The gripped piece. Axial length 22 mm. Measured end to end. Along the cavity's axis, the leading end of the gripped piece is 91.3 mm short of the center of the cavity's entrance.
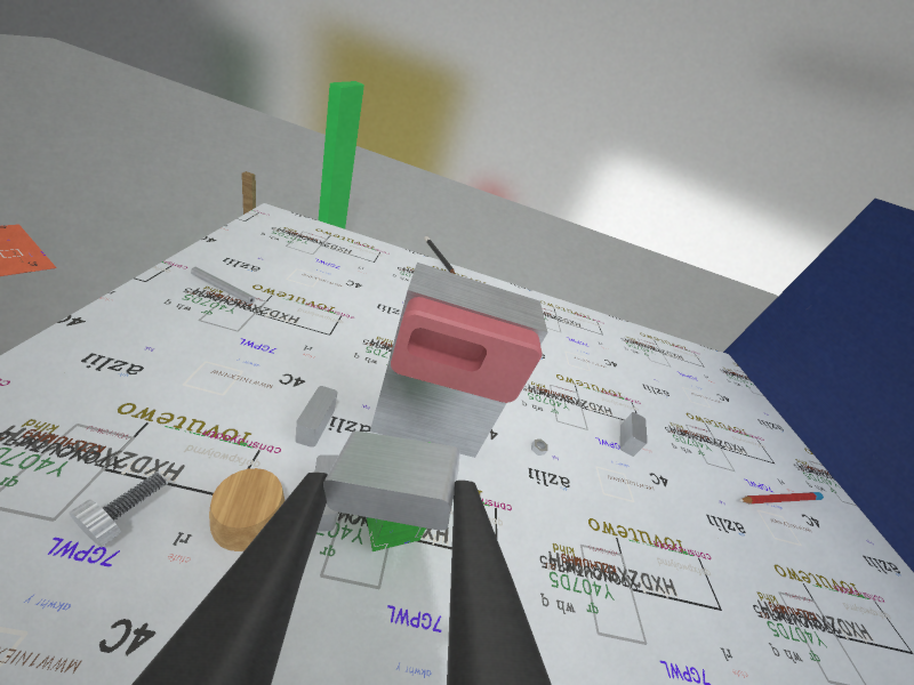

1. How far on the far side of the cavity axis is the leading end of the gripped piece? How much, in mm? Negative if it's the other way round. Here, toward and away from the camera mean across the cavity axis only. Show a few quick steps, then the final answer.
Leading end at (404, 453), cavity at (446, 350)
Gap along the axis ≈ 91.3 mm
Pushed straight in, it lands at (432, 318)
Its miss has a component of 29.0 px to the near side
Scale that way ≈ 1.39 px/mm
Offset = 29.0 / 1.39 = 20.9 mm
Final answer: -20.9
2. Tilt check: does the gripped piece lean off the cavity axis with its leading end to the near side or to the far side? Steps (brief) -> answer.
If it were straight, the gripped piece would be seen about 55° from end-on
It's seen about 50° from end-on
Its tail end leans 55 - 50 = 5° to the near side, so its leading end points to the far side
Final answer: far side
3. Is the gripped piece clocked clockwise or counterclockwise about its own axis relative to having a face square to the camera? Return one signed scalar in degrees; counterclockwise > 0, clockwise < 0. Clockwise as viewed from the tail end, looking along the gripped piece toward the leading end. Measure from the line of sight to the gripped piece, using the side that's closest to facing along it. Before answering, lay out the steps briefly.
Across its leading end, its midline runs from (351, 445) to (459, 462)
Square to the camera, that would run from (352, 435) to (456, 472)
So it's rolled about 15° counterclockwise
Final answer: 15
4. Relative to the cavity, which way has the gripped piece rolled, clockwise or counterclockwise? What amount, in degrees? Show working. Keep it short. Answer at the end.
Across its leading end, its midline runs from (351, 445) to (459, 462)
Matched to the cavity, that would run from (352, 435) to (456, 472)
So it's rolled about 15° counterclockwise
Final answer: 15° counterclockwise
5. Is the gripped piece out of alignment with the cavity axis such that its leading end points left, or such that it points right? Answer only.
right
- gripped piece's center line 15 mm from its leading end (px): (392, 487)
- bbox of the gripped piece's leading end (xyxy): [349, 429, 460, 477]
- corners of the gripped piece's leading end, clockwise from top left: (349, 429), (460, 447), (457, 477), (353, 459)
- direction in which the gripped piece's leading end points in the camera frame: [0.15, -0.49, 0.85]
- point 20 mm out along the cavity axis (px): (444, 372)
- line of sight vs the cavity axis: 38°
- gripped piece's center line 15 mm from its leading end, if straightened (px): (396, 491)
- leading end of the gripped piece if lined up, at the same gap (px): (428, 489)
